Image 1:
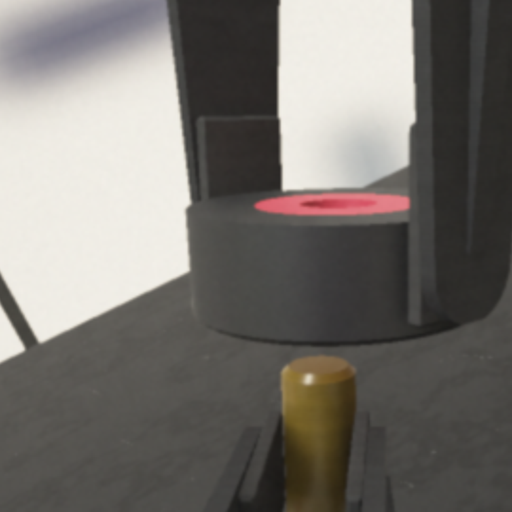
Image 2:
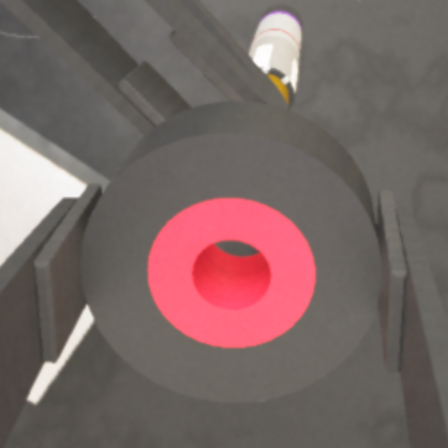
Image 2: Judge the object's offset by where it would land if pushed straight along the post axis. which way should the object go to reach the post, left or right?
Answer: left

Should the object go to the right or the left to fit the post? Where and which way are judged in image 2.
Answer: It should go to the left.

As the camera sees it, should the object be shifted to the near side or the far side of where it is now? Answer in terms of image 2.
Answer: the near side

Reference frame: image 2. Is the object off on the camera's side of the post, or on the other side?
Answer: the other side
